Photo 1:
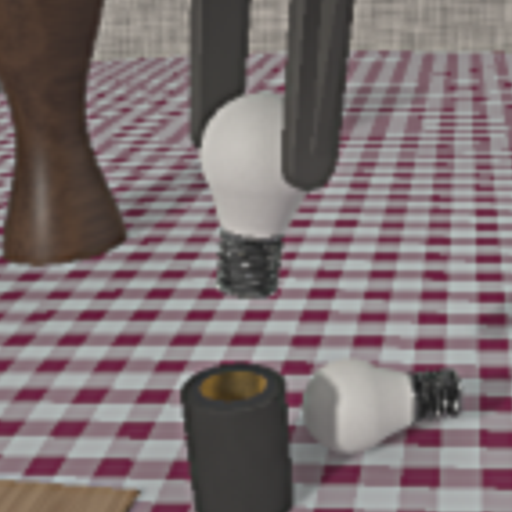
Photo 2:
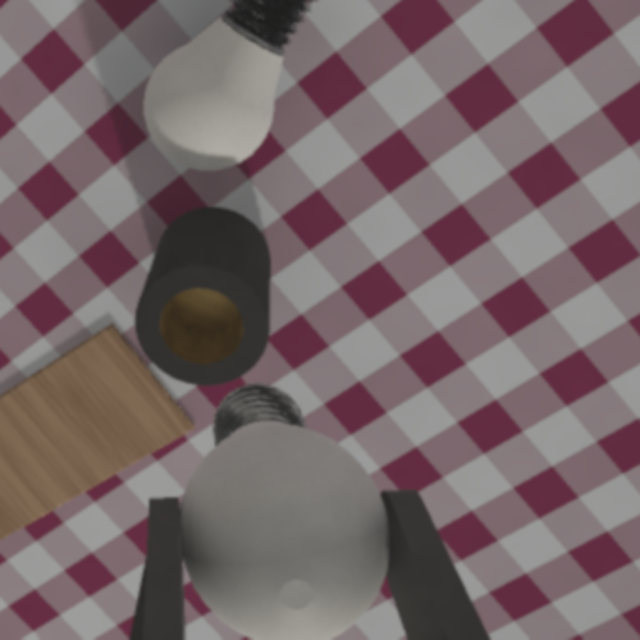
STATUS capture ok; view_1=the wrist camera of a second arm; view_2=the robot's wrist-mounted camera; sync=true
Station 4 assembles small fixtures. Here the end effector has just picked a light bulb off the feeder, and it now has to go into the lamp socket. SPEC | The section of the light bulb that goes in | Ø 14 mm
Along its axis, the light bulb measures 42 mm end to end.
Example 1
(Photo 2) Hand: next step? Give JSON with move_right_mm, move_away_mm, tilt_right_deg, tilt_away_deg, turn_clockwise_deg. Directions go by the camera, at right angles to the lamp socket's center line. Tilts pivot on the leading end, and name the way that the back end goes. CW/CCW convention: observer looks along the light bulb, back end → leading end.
{"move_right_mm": -10.9, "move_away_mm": -1.3, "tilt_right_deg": -6, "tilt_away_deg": 8, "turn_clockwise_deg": 0}
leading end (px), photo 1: [246, 288]
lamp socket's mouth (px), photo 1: [232, 385]
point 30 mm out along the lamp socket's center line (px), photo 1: [222, 264]
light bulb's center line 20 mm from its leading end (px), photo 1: [256, 198]
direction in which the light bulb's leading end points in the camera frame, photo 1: [-0.17, 0.85, 0.50]
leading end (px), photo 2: [257, 423]
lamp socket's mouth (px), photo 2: [201, 326]
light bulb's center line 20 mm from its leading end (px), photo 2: [272, 490]
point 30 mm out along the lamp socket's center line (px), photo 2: [185, 413]
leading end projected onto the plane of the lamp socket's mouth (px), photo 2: [260, 340]
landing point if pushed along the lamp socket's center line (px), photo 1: [254, 403]
